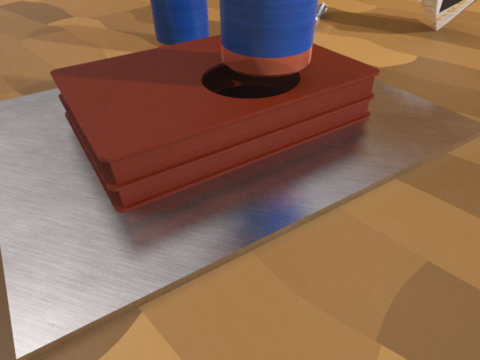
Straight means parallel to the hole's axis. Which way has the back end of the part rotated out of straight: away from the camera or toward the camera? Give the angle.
Toward the camera, 2°

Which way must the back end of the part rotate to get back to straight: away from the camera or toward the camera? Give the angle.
Away from the camera, 2°

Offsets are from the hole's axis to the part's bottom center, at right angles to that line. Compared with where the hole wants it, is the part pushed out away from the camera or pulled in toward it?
Pushed out

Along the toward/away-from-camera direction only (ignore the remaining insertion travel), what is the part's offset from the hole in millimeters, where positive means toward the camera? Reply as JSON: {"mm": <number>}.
{"mm": -5.4}

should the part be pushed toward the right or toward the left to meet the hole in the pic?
toward the left

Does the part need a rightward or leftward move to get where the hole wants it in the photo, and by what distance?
Leftward, 8.1 mm
